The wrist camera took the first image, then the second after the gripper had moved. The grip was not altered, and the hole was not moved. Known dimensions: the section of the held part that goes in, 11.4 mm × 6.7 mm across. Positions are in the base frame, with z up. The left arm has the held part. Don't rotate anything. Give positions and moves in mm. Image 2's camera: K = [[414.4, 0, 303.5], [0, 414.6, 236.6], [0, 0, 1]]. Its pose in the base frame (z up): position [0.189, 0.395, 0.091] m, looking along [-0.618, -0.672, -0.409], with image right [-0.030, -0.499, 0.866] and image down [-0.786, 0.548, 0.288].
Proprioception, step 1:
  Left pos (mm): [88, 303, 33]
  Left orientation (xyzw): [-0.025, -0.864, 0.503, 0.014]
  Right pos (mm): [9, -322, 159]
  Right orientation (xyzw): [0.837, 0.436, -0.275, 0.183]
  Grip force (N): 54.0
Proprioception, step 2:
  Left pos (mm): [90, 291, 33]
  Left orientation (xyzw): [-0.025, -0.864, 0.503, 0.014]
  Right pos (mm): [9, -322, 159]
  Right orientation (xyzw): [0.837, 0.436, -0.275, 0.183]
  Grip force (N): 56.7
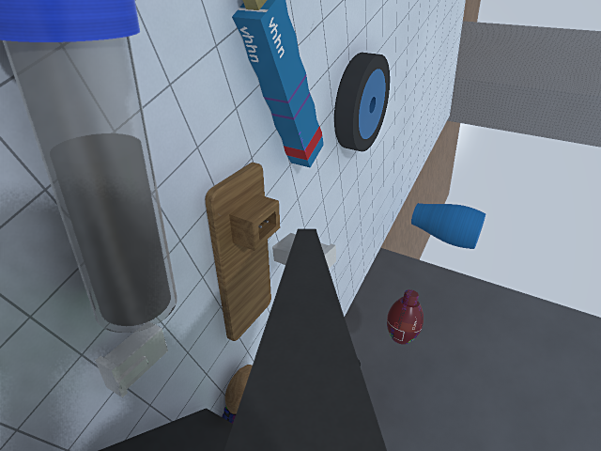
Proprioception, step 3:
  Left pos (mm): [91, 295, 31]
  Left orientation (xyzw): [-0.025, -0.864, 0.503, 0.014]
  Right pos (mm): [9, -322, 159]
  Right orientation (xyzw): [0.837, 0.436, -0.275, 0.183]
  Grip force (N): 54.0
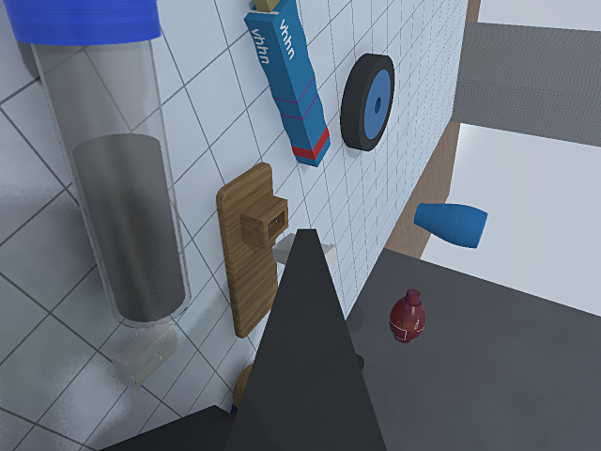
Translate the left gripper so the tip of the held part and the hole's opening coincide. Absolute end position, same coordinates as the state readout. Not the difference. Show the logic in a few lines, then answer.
Now at [91, 295, 31]
Move by [4, -7, -7]
x: 91 + 4 = 95
y: 295 - 7 = 288
z: 31 - 7 = 24
Answer: [95, 288, 24]
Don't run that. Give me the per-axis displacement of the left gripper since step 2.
[1, 4, -2]
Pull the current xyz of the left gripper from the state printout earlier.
[91, 295, 31]
